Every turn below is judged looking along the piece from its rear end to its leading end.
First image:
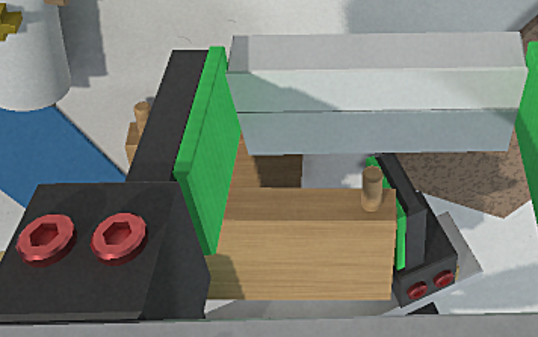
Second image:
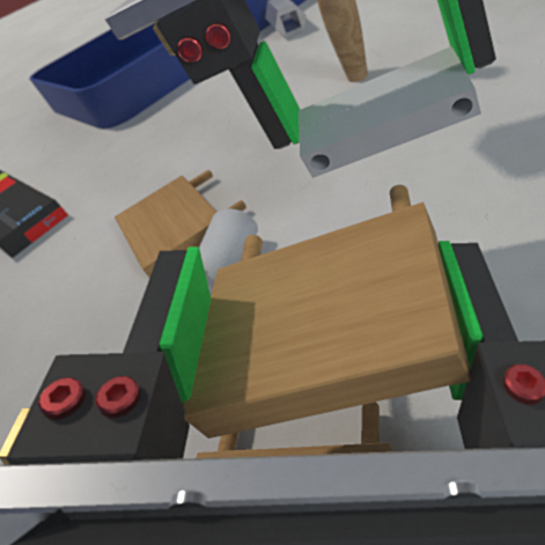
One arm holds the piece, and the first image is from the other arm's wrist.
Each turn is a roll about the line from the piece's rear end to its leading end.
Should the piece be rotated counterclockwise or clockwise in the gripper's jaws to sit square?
clockwise
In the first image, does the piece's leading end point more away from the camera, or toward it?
toward
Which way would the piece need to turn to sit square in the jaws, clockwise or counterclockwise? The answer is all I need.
clockwise
